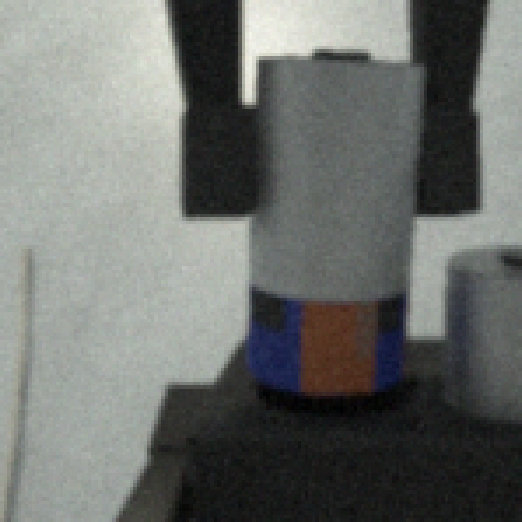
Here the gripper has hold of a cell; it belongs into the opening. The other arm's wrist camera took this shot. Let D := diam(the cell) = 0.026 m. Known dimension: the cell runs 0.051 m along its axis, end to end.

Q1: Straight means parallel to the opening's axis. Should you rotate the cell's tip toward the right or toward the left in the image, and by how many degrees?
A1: Toward the right, 3°
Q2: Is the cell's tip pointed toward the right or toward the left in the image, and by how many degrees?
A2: Toward the left, 3°
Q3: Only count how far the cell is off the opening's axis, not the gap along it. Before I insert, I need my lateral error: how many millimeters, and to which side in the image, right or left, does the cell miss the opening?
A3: 1.5 mm, left
